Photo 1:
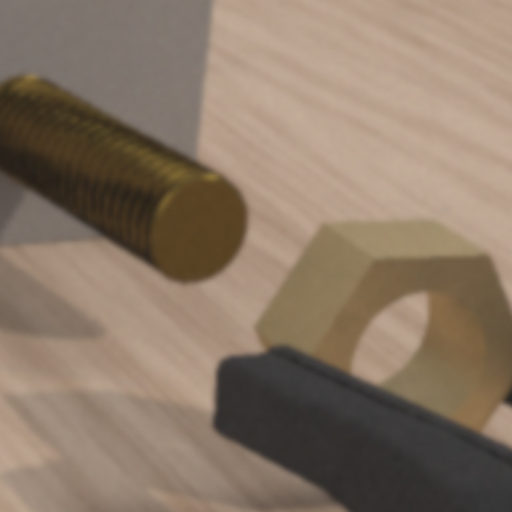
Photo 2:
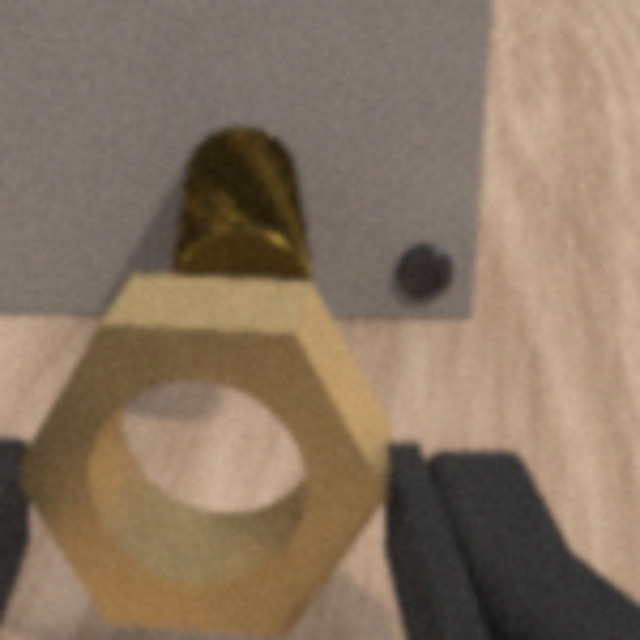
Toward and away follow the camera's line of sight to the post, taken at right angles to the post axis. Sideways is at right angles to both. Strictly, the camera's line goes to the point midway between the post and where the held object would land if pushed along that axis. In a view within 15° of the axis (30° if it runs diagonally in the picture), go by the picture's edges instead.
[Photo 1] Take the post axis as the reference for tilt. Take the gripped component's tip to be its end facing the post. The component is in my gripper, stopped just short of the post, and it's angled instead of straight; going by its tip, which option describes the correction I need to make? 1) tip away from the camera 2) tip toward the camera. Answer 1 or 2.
2

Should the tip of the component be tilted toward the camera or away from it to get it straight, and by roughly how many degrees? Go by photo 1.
Toward the camera, 6°

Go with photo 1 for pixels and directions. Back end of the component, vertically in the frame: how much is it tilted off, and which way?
4°, down

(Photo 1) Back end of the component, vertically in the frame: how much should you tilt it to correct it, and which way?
4°, up

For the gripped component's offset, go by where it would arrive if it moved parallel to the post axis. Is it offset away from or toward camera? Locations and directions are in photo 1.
Toward

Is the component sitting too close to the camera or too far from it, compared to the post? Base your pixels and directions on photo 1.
Too close
